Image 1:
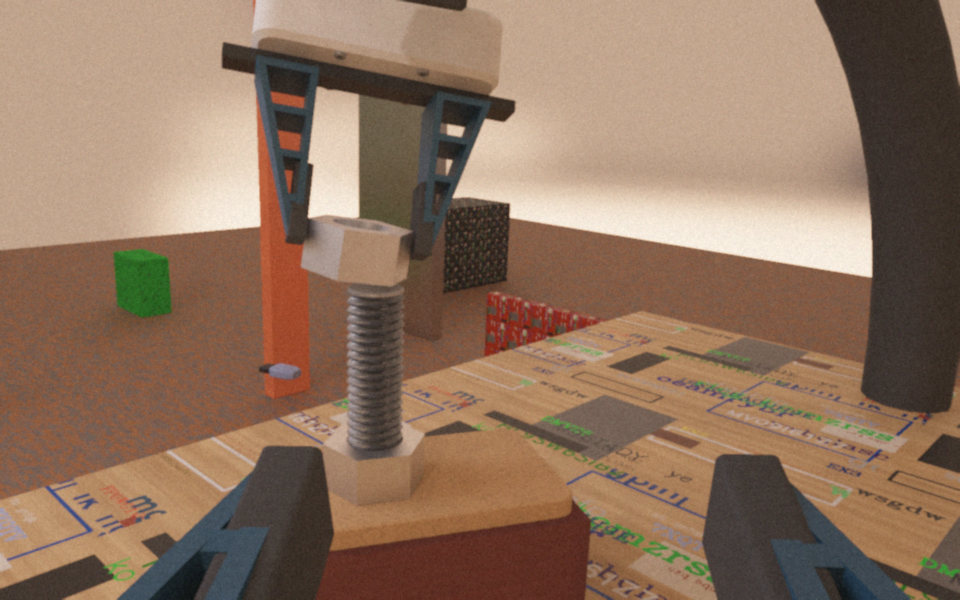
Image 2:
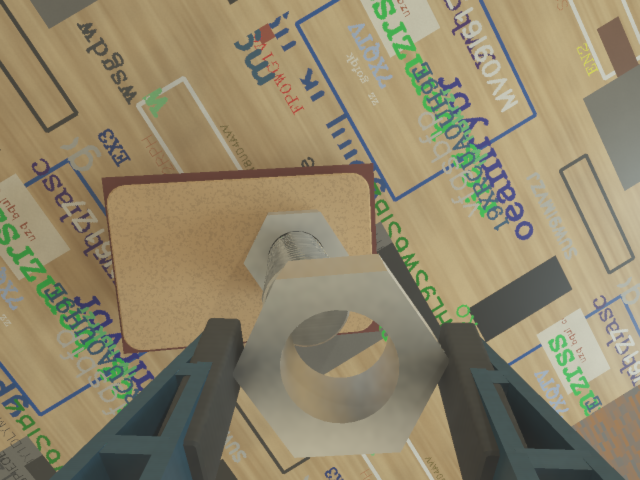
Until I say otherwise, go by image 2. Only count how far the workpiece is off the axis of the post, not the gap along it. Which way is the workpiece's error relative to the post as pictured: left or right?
Right
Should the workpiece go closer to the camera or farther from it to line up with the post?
Closer
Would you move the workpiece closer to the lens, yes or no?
Yes
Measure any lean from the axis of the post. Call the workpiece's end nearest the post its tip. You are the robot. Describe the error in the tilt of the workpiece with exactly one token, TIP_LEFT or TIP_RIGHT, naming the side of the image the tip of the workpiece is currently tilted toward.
TIP_RIGHT
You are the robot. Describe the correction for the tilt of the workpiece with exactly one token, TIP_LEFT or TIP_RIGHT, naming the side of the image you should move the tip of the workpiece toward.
TIP_LEFT
